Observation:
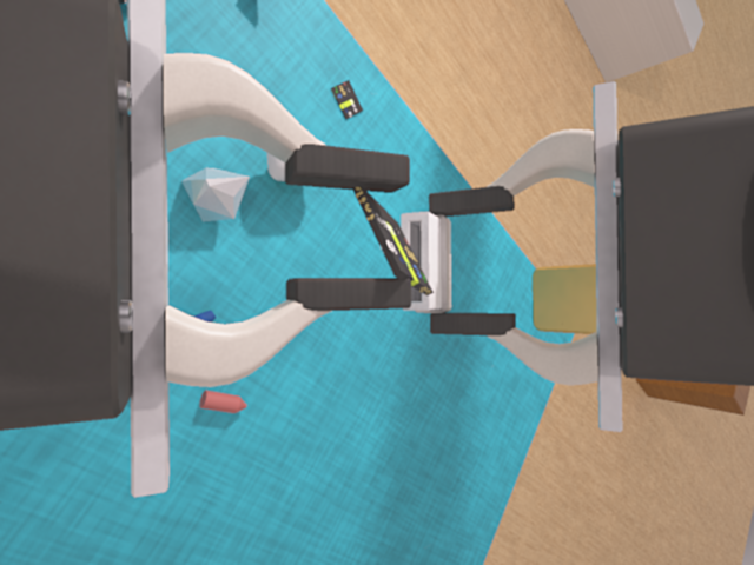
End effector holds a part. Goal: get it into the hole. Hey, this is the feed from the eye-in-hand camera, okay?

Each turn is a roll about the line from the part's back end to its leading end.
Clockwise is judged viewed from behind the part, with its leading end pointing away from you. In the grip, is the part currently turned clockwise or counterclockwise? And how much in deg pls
counterclockwise, 28 degrees
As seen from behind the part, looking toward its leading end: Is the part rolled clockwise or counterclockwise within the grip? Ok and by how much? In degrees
counterclockwise, 28 degrees
